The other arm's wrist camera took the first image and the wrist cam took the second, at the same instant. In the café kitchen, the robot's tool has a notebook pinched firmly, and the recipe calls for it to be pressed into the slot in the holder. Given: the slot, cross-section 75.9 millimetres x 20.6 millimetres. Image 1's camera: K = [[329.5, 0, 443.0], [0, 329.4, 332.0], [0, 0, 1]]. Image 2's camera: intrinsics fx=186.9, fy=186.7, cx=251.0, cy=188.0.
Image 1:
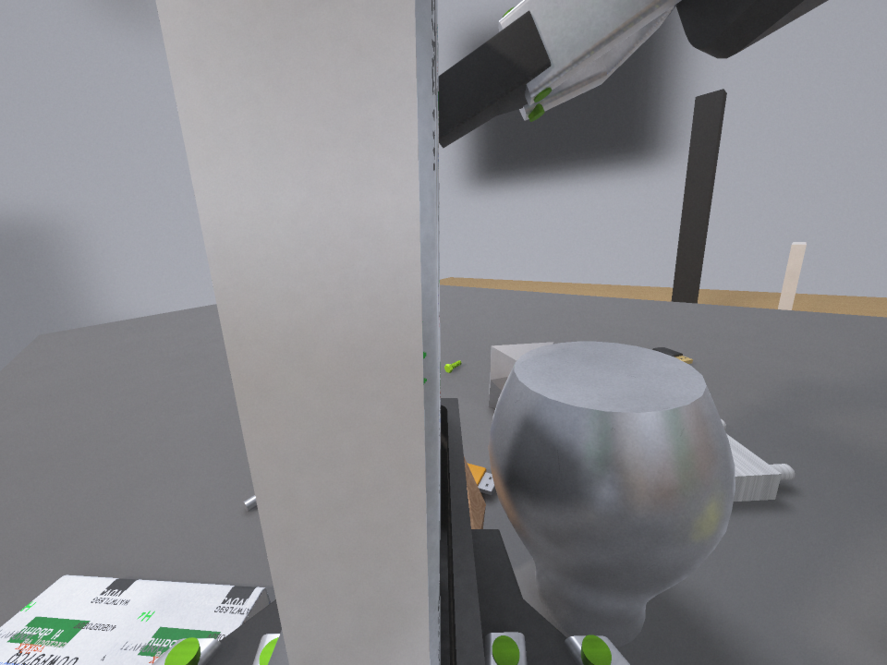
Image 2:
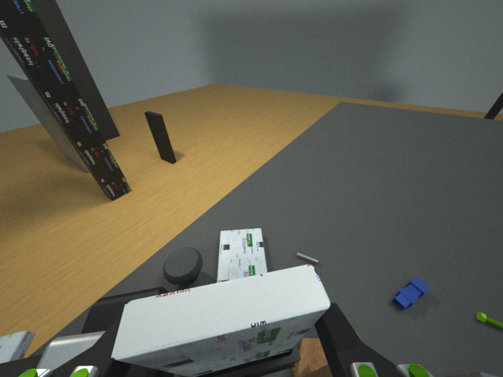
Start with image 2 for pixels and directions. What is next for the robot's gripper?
It's lined up and straight, so push it straight in.
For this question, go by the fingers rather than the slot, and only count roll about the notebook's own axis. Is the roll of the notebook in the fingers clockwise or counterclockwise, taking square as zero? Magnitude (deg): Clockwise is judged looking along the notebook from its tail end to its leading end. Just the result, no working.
10.7 deg counterclockwise
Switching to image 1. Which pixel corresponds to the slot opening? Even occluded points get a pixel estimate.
[402, 492]
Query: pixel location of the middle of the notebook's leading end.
[402, 483]
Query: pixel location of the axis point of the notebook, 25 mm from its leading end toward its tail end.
[397, 375]
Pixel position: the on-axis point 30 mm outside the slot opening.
[396, 361]
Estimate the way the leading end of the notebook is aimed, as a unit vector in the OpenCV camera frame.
[0.00, 0.96, 0.28]
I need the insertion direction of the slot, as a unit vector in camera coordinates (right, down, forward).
[0.00, 0.96, 0.29]
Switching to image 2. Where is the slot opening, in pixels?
[239, 349]
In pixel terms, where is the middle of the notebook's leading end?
[240, 348]
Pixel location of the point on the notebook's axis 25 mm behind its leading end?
[238, 342]
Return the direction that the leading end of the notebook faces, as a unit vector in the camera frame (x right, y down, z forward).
[0.00, 0.74, 0.68]
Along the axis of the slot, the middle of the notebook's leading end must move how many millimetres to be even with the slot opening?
1.6 mm
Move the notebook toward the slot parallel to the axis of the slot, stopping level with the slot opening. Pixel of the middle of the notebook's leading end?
[240, 349]
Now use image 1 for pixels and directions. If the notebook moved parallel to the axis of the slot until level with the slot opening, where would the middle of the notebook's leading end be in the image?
[402, 489]
